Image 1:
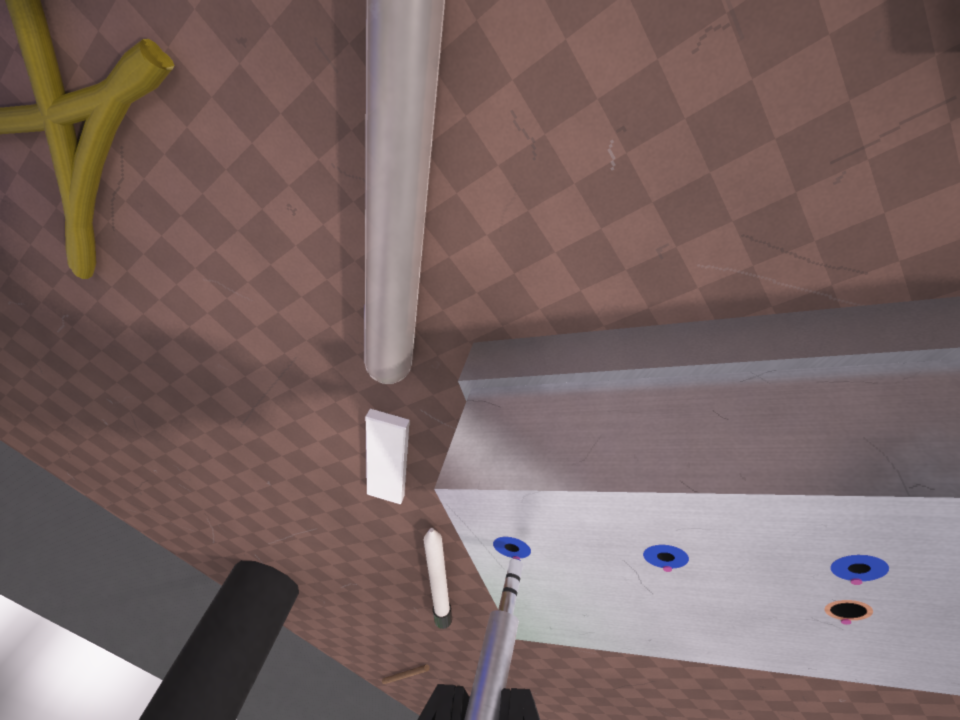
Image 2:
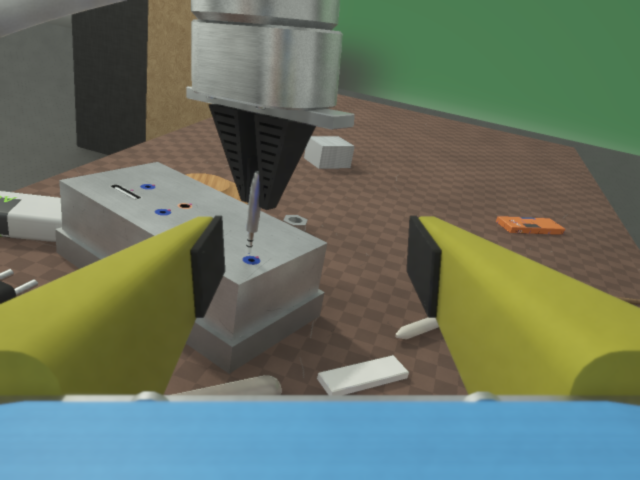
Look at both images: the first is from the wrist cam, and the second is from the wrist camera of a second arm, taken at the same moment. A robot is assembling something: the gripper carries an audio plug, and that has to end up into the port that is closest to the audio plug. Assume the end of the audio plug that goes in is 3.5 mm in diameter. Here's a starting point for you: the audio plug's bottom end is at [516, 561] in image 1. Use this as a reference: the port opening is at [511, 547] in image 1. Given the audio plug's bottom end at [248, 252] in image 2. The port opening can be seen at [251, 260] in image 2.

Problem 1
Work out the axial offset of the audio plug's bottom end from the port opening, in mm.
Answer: 4

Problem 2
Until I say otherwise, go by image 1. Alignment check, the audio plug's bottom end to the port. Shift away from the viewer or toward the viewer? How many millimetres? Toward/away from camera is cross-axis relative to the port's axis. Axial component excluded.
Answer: 1 mm away

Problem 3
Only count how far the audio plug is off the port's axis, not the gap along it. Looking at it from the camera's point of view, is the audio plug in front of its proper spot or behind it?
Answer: front

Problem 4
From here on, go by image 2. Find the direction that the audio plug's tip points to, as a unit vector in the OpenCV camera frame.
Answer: [-0.18, 0.87, 0.46]

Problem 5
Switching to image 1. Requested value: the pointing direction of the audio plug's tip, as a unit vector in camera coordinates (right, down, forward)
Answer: [0.25, -0.63, 0.73]

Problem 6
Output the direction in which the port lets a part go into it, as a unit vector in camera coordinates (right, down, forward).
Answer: [0.23, -0.63, 0.74]

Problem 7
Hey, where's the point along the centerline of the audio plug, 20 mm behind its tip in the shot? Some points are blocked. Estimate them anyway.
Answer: [498, 645]

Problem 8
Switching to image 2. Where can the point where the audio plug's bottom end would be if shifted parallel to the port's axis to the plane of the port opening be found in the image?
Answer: [247, 258]

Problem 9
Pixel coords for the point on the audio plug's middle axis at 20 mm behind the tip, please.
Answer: [252, 219]

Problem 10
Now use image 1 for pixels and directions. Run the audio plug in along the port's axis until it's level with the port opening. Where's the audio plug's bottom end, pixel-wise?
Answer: [519, 546]

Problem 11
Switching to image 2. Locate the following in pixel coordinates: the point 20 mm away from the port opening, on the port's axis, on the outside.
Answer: [255, 227]
